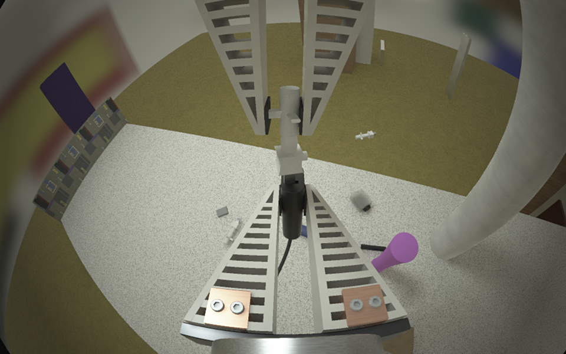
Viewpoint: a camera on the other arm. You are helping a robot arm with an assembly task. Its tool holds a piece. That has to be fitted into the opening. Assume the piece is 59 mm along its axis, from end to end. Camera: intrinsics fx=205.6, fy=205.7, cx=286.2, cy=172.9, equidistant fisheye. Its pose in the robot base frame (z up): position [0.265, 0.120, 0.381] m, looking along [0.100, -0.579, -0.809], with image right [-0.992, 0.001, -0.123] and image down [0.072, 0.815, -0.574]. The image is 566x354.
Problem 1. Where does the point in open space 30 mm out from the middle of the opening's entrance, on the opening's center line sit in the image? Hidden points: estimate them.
(293, 139)
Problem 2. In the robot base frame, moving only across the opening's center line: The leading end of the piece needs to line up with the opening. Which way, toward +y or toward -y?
-y
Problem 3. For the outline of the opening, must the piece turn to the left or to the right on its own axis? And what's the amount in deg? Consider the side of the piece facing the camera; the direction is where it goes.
Hard to tell from this view: probably between 42.0 degrees left and 7.0 degrees left. A closer look or another angle would help.
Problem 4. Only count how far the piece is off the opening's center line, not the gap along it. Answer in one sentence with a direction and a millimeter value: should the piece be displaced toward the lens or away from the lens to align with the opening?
It should be displaced 2 mm away from the lens.
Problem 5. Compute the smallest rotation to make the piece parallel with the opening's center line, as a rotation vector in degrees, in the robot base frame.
[-2, 1, 0]
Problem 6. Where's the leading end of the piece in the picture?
(288, 180)
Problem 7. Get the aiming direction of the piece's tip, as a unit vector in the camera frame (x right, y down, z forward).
[0.00, 0.80, 0.61]
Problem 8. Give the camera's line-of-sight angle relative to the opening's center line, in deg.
49.4
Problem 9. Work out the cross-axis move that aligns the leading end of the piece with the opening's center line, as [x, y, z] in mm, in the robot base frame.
[-2.6, -2.0, -0.9]
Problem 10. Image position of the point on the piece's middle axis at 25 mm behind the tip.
(289, 146)
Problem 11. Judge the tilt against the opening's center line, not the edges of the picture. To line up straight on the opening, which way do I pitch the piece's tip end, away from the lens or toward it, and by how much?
Away from the lens, 1.5°
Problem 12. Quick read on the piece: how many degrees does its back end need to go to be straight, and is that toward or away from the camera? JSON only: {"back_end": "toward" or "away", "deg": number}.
{"back_end": "toward", "deg": 1.5}
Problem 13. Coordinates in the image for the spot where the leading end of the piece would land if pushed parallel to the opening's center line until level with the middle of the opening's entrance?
(288, 181)
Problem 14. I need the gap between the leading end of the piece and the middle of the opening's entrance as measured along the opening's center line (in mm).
1
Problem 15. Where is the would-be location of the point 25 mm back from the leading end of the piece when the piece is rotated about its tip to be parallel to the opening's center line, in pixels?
(288, 147)
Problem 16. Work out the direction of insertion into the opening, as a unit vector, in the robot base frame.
[0.11, 0.27, -0.96]
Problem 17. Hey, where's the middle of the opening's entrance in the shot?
(292, 179)
